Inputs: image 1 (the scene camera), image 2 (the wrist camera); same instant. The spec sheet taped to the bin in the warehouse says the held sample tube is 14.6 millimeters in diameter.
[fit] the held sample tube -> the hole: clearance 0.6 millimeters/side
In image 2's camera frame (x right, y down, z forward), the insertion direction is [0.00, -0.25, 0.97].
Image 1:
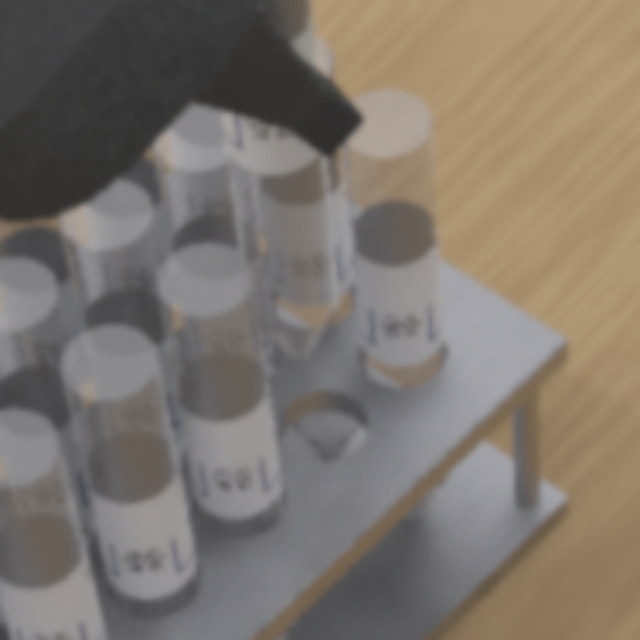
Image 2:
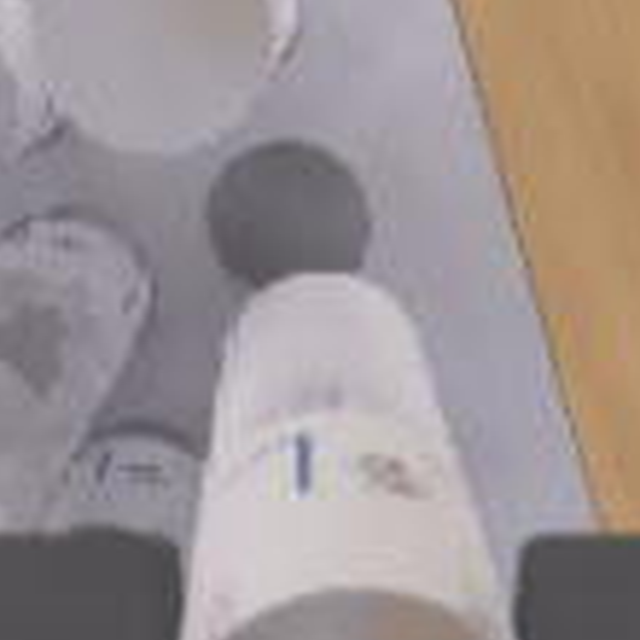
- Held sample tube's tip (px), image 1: [299, 350]
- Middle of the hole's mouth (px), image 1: [322, 426]
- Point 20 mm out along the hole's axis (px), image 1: [314, 349]
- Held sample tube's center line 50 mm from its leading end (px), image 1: [275, 139]
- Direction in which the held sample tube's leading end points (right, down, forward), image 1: [-0.01, 0.49, 0.87]
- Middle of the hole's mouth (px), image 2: [287, 225]
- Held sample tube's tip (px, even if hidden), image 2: [319, 331]
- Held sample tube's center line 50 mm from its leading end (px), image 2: [337, 542]
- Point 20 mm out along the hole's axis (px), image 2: [279, 263]
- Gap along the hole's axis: 26.1 mm
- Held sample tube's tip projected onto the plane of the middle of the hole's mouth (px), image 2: [323, 272]
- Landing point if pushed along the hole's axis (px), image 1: [311, 450]
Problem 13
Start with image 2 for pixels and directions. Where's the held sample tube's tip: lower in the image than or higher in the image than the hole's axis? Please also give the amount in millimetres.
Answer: Lower, 4.4 mm
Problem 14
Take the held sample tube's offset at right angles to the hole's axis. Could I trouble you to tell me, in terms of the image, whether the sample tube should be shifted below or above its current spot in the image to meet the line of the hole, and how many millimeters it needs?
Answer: Above, 4.4 mm
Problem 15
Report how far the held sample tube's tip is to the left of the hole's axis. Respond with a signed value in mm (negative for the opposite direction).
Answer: -3.4
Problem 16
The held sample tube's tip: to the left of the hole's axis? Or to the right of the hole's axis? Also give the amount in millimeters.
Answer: Right, 3.4 mm
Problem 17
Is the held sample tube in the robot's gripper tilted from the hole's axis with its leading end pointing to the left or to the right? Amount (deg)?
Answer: Left, 2°
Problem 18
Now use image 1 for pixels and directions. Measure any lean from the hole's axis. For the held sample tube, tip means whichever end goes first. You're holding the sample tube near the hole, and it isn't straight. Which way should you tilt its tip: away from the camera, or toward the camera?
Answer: toward
